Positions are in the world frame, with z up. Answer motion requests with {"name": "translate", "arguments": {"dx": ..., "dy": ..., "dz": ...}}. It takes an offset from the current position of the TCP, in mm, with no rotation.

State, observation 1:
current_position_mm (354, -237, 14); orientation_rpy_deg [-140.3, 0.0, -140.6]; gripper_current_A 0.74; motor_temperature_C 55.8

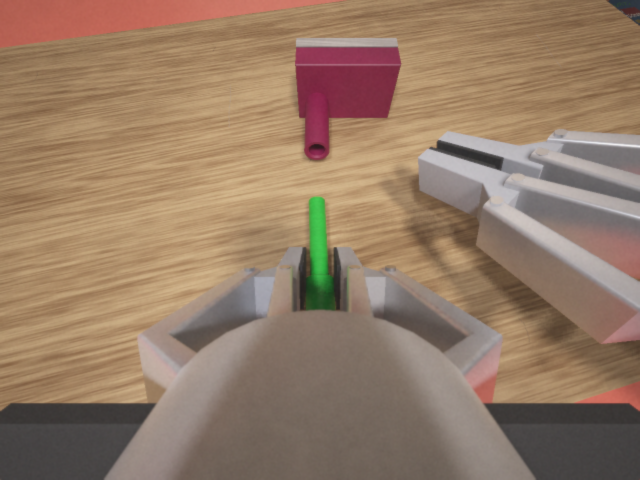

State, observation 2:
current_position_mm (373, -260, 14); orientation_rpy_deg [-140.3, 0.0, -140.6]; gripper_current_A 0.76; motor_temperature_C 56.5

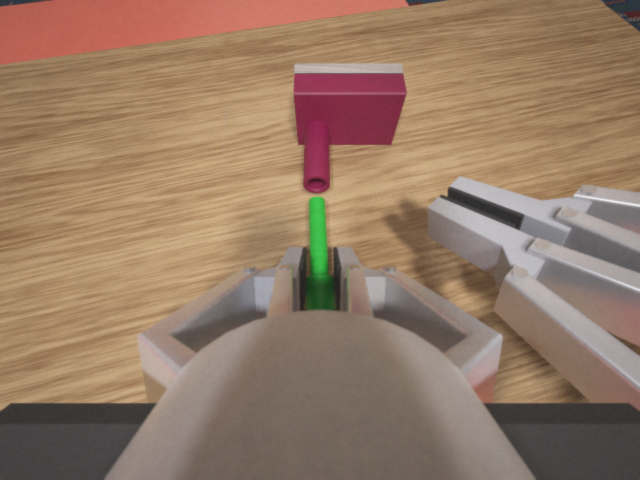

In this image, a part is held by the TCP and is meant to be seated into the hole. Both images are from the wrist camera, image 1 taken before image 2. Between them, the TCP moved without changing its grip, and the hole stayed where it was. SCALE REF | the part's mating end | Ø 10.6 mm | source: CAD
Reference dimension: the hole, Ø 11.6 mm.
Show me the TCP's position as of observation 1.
(354, -237, 14)
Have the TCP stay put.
{"name": "translate", "arguments": {"dx": 0, "dy": 0, "dz": 0}}
